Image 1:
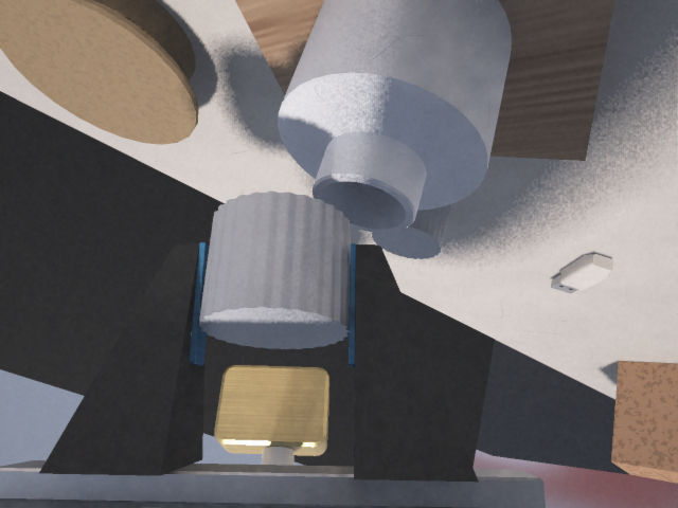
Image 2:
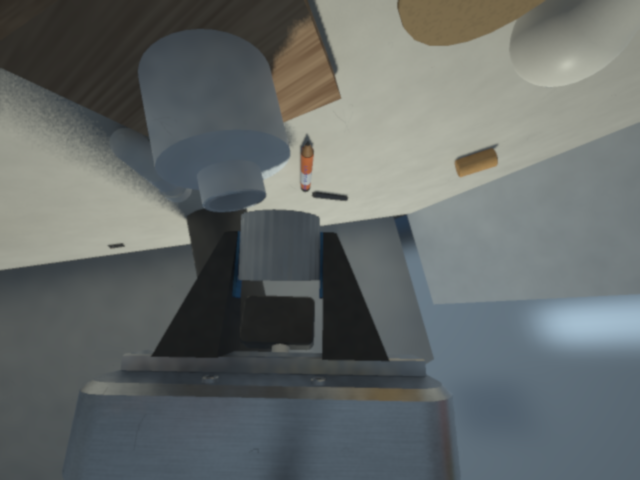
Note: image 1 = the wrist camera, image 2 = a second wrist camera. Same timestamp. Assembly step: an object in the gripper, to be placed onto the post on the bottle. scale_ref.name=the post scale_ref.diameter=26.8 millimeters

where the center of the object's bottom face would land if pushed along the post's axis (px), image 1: (296, 188)

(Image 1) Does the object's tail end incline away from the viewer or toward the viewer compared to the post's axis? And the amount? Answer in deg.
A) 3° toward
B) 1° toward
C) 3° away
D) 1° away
A

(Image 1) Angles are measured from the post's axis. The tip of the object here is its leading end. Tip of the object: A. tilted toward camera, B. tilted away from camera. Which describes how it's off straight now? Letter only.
B
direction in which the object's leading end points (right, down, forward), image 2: [0.01, -0.99, 0.12]

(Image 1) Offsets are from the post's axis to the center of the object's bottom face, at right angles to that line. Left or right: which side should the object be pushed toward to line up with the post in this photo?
right
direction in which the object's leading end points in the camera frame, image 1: [0.02, -0.91, 0.41]
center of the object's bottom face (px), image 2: (281, 217)
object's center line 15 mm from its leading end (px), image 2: (280, 252)
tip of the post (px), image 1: (362, 206)

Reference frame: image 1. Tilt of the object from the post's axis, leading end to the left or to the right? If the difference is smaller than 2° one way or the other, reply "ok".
left

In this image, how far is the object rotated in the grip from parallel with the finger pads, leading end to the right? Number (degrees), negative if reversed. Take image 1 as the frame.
0
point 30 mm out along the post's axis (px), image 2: (250, 270)
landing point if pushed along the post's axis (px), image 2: (275, 193)
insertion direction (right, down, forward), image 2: [-0.24, -0.96, 0.13]
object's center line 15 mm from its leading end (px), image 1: (278, 284)
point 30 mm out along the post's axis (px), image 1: (329, 317)
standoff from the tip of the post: 11.2 mm
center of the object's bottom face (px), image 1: (282, 226)
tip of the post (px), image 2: (235, 202)
